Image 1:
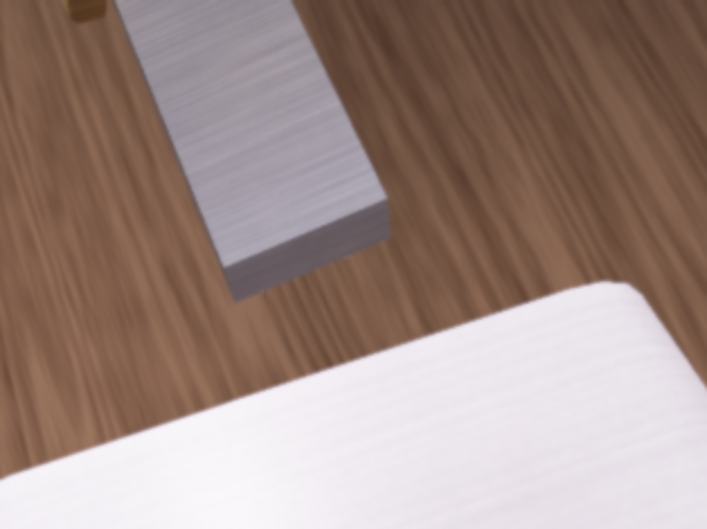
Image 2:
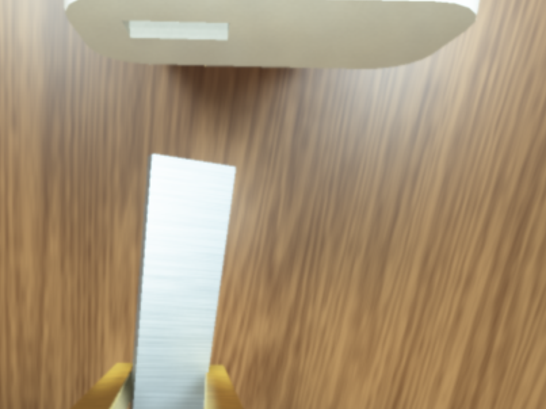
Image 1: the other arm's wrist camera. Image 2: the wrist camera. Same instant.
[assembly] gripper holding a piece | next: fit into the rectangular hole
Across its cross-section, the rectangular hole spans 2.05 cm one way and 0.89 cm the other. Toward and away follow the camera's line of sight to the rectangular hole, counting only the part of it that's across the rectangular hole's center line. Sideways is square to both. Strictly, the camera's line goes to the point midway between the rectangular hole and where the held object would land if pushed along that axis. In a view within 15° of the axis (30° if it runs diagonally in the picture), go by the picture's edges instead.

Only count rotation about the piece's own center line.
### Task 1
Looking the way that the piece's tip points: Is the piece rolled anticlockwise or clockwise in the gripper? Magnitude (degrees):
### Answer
16 deg clockwise
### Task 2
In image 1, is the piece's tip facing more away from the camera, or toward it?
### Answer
toward
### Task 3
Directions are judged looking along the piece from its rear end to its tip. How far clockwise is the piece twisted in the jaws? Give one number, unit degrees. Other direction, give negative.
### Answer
16
